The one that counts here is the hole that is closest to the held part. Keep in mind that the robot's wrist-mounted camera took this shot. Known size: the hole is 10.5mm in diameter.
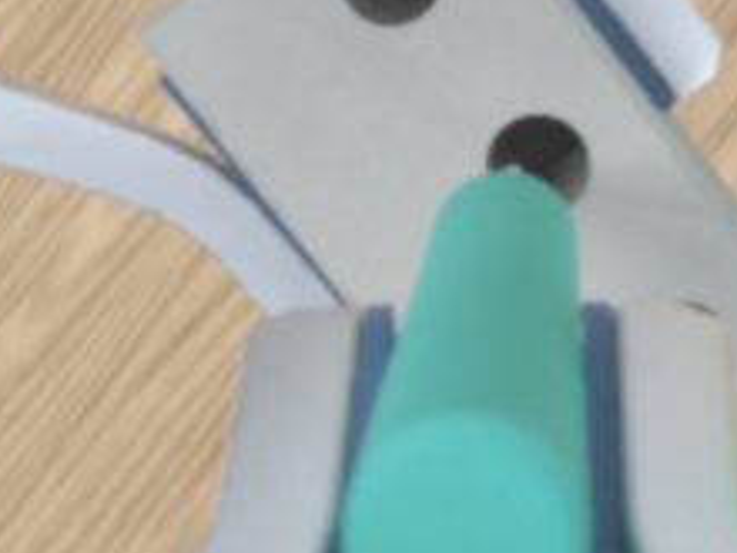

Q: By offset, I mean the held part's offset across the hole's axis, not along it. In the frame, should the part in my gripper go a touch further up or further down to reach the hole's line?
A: up
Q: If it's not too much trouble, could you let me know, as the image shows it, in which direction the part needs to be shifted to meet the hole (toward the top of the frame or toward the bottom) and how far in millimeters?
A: Toward the top of the frame, 0.9 mm
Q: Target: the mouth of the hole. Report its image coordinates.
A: (538, 165)
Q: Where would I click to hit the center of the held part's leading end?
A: (513, 174)
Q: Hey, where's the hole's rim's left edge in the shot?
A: (485, 165)
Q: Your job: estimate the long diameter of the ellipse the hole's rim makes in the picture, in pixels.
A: 106 px
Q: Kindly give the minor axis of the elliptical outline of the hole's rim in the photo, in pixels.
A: 103 px
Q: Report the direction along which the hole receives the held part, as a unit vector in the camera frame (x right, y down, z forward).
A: [0.04, -0.16, 0.99]
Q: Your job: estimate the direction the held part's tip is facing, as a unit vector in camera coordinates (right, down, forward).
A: [0.04, -0.16, 0.99]
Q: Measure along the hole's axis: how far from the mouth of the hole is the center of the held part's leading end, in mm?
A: Unclear when looking along the axis: about 0 to 16 mm. A side view would settle it.
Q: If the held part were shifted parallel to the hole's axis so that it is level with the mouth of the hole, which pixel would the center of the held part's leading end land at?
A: (513, 174)
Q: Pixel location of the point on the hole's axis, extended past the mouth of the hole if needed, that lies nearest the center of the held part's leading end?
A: (538, 166)
